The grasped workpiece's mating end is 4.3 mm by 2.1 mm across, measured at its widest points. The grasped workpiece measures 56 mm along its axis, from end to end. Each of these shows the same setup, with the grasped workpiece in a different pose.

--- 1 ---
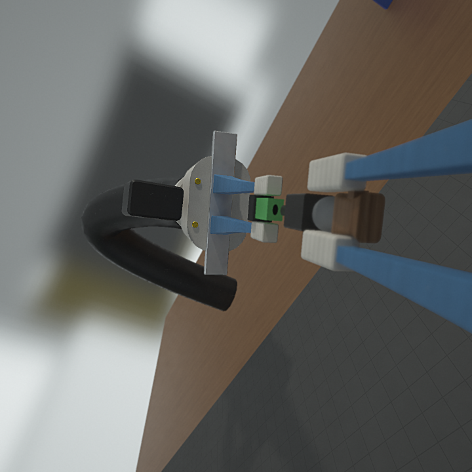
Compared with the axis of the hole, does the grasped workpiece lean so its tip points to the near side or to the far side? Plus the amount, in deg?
0.0 degrees

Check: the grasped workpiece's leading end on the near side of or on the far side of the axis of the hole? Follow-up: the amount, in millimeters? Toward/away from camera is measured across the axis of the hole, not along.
0.0 mm

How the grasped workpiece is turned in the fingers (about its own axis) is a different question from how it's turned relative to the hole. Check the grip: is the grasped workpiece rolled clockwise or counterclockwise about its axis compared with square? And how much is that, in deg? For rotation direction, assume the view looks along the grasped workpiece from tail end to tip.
0.0 degrees
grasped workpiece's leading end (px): [282, 210]

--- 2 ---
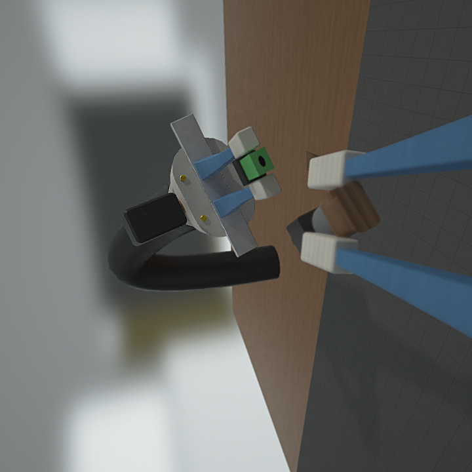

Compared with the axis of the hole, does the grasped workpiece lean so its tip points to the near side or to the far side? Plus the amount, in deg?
far side, 4.9 degrees

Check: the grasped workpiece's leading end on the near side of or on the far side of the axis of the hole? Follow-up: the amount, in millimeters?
far side, 8.6 mm

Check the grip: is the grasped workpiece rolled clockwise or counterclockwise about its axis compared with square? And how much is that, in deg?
counterclockwise, 30.4 degrees
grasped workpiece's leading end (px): [294, 241]

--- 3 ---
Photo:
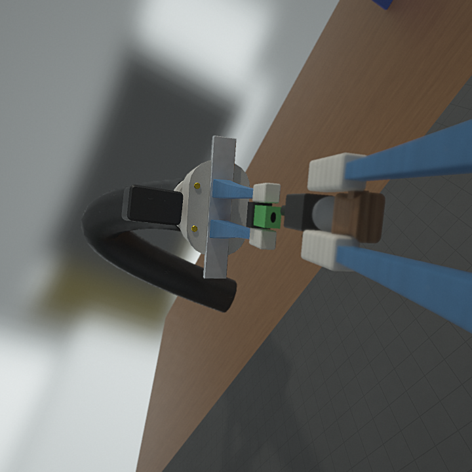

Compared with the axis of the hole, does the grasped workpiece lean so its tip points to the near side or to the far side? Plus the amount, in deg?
0.0 degrees

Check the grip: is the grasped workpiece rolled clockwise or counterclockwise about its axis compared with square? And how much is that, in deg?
0.0 degrees
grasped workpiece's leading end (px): [282, 210]

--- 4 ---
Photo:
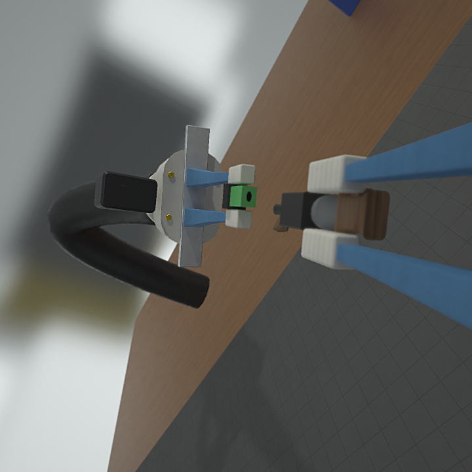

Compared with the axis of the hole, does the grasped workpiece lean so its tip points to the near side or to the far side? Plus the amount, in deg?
0.0 degrees

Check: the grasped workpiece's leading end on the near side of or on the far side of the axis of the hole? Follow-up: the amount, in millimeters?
far side, 4.0 mm

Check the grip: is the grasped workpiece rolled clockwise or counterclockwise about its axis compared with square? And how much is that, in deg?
0.0 degrees
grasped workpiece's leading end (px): [275, 209]

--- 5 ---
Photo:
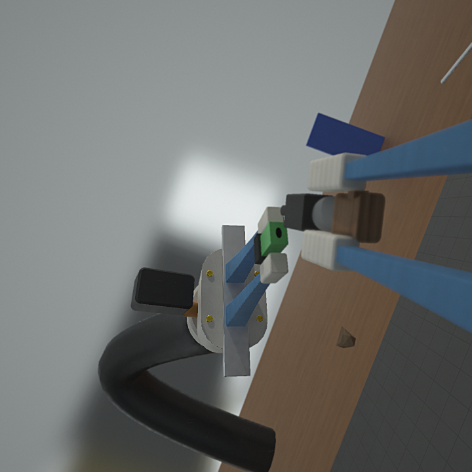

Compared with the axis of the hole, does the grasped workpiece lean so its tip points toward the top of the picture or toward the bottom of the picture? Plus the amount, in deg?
up, 27.4 degrees

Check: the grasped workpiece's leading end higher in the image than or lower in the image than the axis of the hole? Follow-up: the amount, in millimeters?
higher, 8.9 mm

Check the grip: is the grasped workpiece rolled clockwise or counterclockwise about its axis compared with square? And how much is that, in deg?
0.0 degrees
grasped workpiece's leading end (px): [282, 210]

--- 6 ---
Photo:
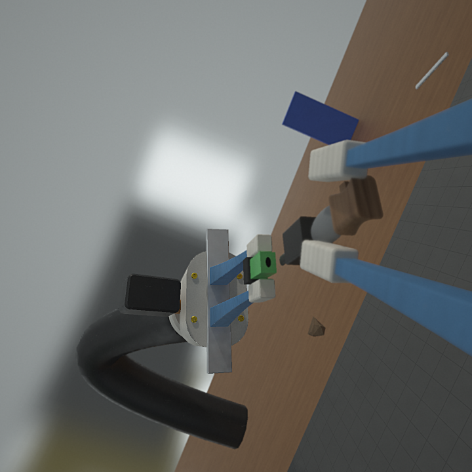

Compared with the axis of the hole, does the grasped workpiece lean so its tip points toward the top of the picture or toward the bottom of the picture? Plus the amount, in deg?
down, 3.8 degrees

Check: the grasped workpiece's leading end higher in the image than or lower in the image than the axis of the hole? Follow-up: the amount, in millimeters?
lower, 2.8 mm

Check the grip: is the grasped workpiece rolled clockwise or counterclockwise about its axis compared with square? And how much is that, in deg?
0.0 degrees
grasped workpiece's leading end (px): [281, 260]
